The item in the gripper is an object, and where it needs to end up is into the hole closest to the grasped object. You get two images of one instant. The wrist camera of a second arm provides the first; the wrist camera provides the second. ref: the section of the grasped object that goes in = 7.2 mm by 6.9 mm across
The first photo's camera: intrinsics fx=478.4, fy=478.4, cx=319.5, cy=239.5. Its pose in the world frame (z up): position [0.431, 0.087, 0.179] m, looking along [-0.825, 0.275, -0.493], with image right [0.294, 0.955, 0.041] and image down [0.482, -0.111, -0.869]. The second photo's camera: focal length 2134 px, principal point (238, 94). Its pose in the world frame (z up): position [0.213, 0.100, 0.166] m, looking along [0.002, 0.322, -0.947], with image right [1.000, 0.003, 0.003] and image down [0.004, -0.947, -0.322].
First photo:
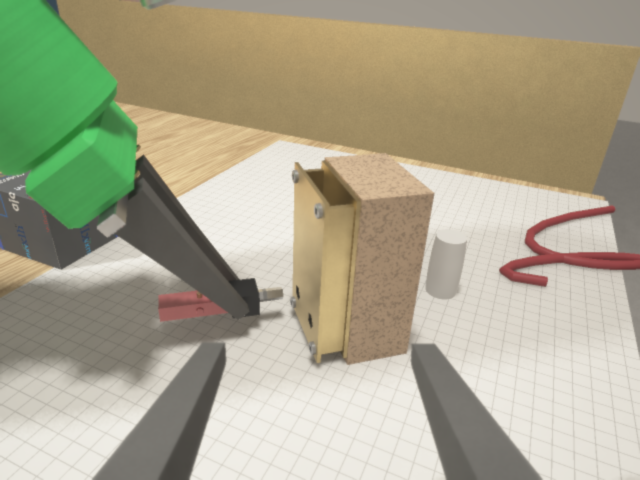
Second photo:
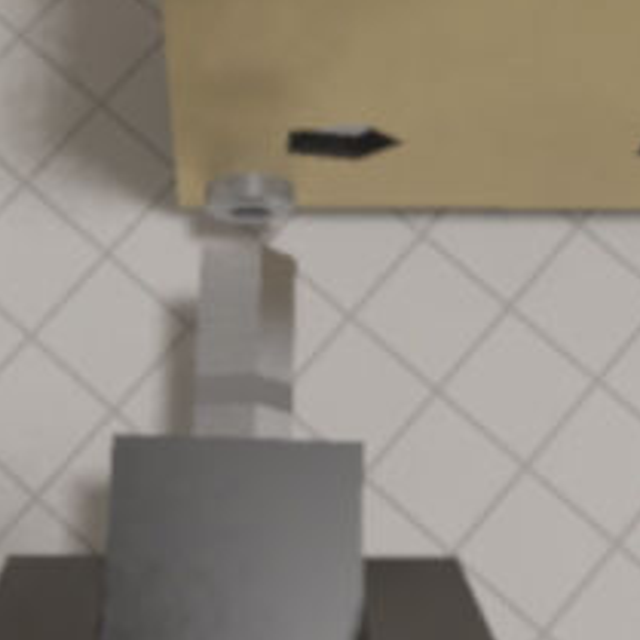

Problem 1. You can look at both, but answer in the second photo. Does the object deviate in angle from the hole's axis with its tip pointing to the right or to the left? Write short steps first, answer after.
Tip at (243, 254)
20 mm back along its center line: (235, 537)
If it were straight, that would be at (243, 537)
The difference has a component of 8.0 px to the left
At about 14.57 px/mm, that's 8.0 / 14.57 = 0.5 mm
Its back end leans asin(0.5 / 20) = 1° that way, so its tip points to the right
So: right
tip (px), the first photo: (282, 292)
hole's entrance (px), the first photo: (297, 292)
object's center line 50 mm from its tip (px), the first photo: (192, 304)
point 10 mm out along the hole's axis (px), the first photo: (280, 295)
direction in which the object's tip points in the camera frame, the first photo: [0.96, -0.09, 0.25]
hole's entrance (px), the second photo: (340, 142)
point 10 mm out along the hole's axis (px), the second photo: (341, 279)
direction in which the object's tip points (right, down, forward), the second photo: [0.03, -0.95, 0.32]
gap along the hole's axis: 7.2 mm
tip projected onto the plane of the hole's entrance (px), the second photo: (244, 158)
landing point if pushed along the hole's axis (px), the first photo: (294, 291)
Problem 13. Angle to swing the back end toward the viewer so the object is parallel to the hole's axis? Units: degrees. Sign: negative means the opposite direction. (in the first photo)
1
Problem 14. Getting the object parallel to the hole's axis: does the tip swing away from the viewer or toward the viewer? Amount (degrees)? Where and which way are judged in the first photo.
away, 1°
